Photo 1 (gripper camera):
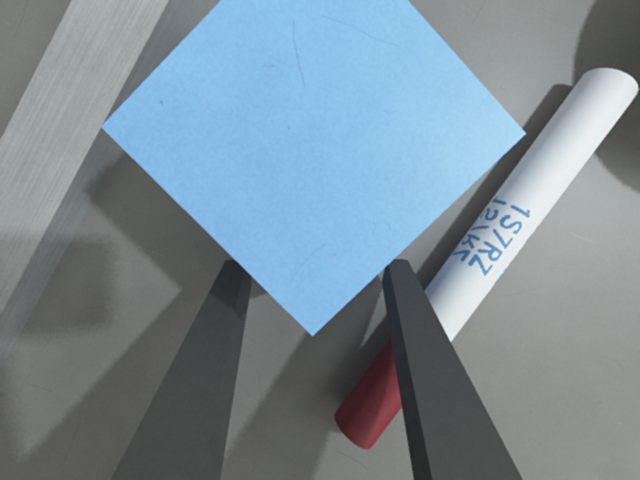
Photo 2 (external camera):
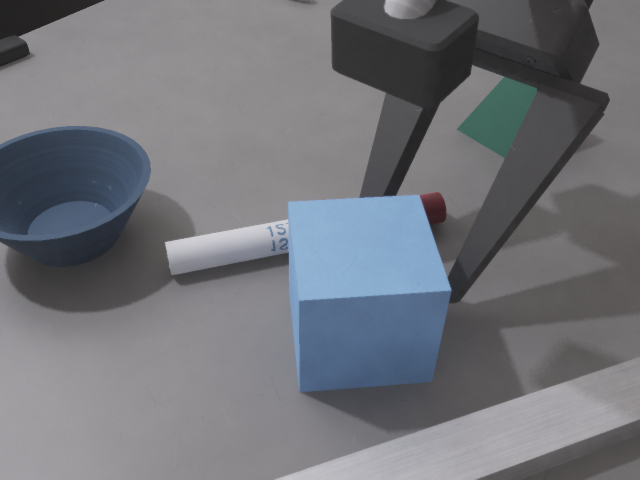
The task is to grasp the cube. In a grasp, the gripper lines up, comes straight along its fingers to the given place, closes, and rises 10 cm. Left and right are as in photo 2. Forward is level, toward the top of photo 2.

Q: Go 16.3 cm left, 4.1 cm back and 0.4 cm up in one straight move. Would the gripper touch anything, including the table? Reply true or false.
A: true
